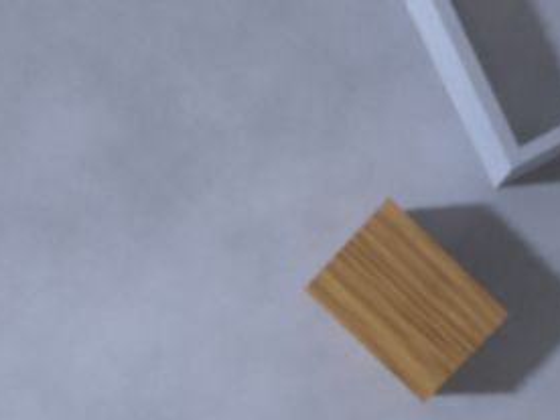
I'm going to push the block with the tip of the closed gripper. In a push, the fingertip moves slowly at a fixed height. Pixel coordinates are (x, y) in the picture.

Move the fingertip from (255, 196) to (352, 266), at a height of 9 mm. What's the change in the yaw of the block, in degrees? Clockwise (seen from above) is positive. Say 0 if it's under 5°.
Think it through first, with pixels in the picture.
In the picture, it goes mostly right.
The center of mass is at (404, 303).
The push's line passes through the center of mass.
Pushing right, through the center of mass, slides it with almost no turn.
Answer: 0
